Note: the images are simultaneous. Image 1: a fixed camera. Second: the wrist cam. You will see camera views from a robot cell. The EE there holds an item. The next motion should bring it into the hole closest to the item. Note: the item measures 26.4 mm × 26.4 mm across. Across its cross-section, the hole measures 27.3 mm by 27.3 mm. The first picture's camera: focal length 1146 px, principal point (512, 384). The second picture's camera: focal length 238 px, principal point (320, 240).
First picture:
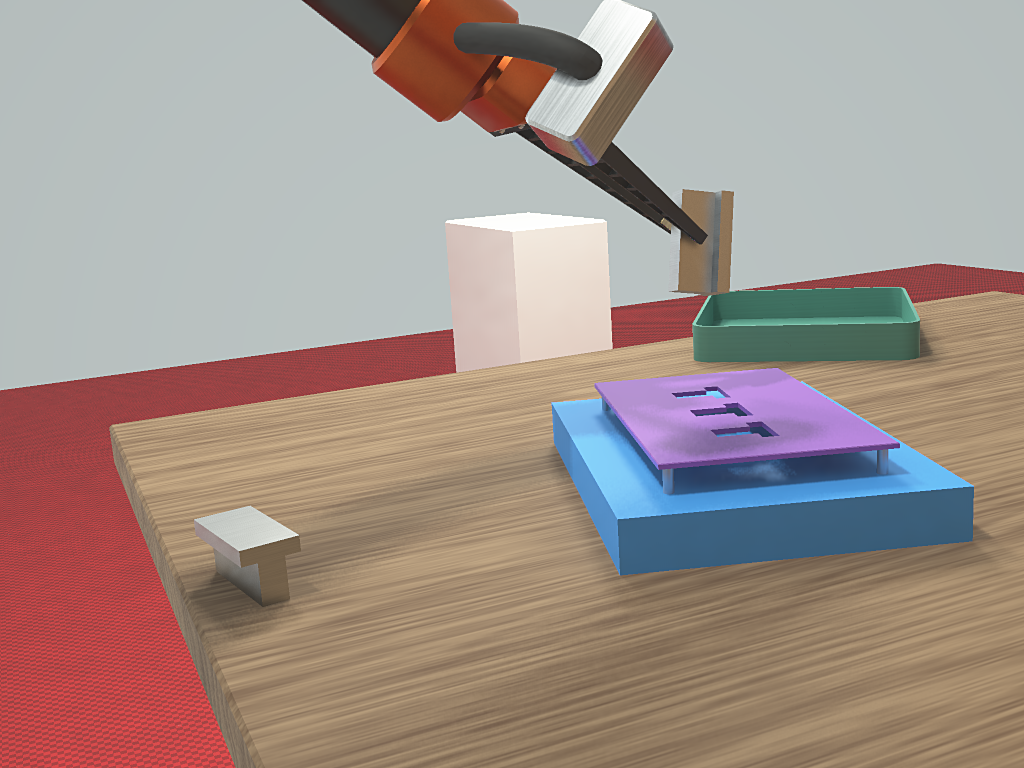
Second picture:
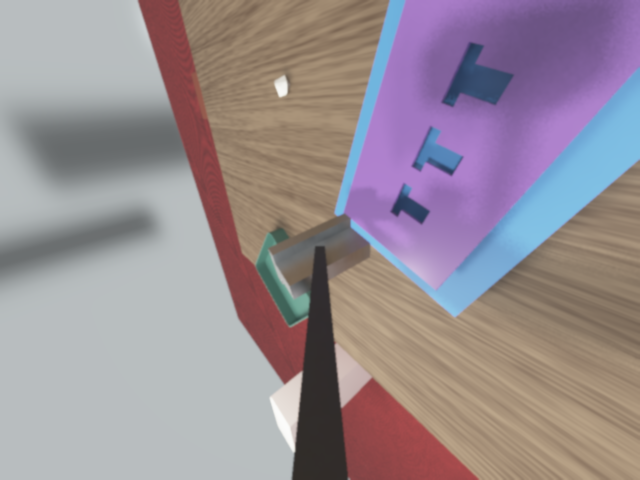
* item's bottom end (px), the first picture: (695, 292)
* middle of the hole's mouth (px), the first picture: (699, 393)
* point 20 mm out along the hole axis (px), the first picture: (698, 357)
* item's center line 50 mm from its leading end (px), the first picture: (699, 199)
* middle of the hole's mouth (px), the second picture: (410, 207)
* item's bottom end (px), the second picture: (357, 238)
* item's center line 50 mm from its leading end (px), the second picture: (287, 274)
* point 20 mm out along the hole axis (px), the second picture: (394, 215)
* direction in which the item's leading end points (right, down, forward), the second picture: [0.86, -0.42, 0.31]
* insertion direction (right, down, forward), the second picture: [0.77, -0.36, 0.54]
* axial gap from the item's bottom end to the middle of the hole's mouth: 53.8 mm
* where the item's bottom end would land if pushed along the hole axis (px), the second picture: (405, 214)
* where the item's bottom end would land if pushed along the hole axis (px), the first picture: (698, 390)
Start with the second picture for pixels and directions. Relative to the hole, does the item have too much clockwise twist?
No.
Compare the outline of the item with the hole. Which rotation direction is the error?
Counterclockwise
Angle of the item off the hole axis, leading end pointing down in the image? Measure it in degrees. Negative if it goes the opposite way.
0.0
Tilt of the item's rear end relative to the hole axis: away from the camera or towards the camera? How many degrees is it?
away, 14.5°
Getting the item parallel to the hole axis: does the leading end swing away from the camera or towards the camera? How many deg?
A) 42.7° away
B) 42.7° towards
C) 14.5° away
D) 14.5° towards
C
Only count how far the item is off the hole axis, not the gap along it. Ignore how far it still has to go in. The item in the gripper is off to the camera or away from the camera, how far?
Away from the camera, 6.9 mm.
